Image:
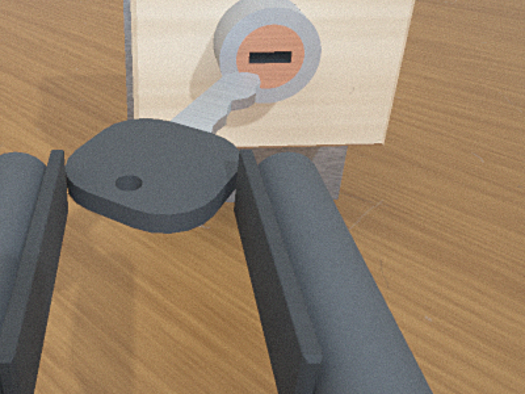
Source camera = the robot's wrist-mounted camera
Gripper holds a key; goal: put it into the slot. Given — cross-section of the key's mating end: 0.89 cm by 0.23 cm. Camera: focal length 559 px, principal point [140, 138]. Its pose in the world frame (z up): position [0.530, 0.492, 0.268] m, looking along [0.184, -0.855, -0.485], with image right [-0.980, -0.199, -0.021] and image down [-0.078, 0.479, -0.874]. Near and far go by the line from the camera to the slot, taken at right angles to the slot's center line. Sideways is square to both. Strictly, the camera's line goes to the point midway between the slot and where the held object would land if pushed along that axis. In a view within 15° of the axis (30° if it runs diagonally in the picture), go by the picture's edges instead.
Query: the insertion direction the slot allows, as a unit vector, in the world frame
[0.21, -0.98, 0.00]
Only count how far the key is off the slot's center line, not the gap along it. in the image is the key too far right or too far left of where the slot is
too far left
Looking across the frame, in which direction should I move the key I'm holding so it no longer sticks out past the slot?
To the right.
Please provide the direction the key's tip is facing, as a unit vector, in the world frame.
[-0.35, -0.94, 0.01]
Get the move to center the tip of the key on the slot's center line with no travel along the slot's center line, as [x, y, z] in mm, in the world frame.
[-5.6, -1.2, 0.9]
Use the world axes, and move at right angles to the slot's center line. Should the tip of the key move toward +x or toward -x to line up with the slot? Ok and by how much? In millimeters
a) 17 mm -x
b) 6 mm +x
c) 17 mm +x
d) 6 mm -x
d
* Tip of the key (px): [251, 78]
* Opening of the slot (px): [270, 57]
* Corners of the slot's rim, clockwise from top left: [249, 52], [292, 51], [290, 62], [248, 63]
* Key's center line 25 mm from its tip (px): [196, 129]
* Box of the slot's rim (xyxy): [248, 51, 292, 63]
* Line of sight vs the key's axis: 30°
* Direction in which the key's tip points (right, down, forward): [0.53, -0.43, 0.73]
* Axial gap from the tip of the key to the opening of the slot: 9 mm
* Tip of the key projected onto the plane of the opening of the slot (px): [243, 61]
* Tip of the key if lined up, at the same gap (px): [279, 73]
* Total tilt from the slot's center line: 32°
